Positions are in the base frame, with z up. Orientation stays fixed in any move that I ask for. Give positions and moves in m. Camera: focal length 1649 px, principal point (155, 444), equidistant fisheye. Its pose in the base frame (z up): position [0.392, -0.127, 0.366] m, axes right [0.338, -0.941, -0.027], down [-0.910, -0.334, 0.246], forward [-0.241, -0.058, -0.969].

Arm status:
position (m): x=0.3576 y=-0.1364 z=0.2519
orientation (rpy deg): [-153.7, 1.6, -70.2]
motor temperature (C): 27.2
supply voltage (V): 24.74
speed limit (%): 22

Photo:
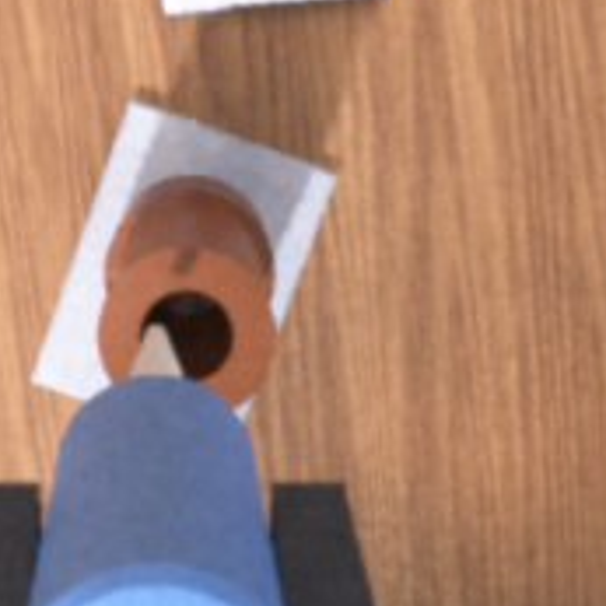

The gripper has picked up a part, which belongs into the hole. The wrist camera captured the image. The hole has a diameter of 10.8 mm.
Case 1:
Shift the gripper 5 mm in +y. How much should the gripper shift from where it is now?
x=0.0000 y=0.0050 z=0.0000

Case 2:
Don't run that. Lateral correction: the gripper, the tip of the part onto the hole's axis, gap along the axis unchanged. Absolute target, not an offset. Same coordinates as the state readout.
x=0.3575 y=-0.1400 z=0.2519
